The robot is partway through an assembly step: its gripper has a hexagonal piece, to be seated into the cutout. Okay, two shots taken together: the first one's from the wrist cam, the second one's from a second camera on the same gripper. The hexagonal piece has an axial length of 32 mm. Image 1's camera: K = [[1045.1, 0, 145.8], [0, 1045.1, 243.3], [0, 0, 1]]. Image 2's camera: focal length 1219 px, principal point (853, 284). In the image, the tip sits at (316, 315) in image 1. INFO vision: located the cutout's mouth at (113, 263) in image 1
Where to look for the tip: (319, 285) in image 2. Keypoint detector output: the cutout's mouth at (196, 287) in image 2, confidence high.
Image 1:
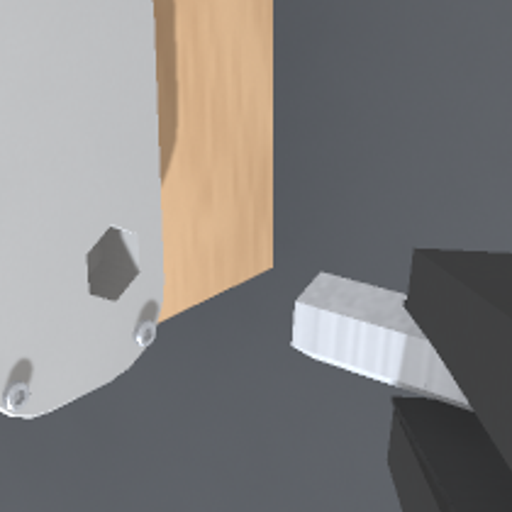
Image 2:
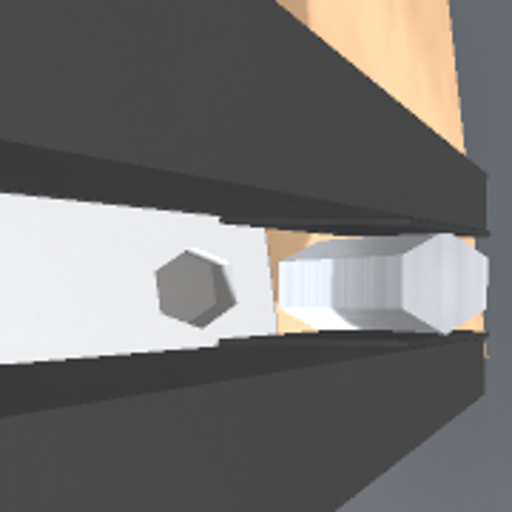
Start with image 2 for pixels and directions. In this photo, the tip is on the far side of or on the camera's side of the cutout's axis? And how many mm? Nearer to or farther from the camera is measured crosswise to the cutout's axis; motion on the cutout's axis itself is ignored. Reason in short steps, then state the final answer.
Image 2: tip at (319, 285), cutout at (196, 287)
Image 1: tip at (316, 315), cutout at (113, 263)
Let g be the gap along the axis, d the offset away from image 2's camera, and s the offset downward in image 2
s ≈ -0.3 mm
In image 2 it looks 13.4 mm out along the axis: 0.32 g + 0.95 d = 13.4
In image 1 it looks 25.7 mm out along the axis: 0.74 g + 0.62 d + 0.26 s = 25.7
Solving: g = 32.1 mm, d = 3.3 mm
So: Far side, 3.3 mm

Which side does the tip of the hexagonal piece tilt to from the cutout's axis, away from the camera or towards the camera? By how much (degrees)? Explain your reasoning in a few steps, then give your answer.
Tip at (319, 285)
30 mm back along its center line: (438, 282)
If it were straight, that would be at (440, 284)
The difference has a component of 1.9 px towards the camera
At about 8.62 px/mm, that's 1.9 / 8.62 = 0.2 mm
Its back end leans asin(0.2 / 30) = 0° that way
So: 0°

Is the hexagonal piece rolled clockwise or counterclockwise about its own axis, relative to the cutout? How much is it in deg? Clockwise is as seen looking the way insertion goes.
Clockwise, 7°
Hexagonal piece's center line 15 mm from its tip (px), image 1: (426, 348)
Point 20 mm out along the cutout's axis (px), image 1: (223, 298)
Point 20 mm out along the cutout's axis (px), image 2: (253, 287)
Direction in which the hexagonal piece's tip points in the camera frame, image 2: [-0.73, 0.01, 0.69]
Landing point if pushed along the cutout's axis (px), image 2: (221, 285)
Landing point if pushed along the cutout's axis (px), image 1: (129, 257)

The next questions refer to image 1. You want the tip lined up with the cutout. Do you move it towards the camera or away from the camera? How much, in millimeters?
Towards, 2.8 mm
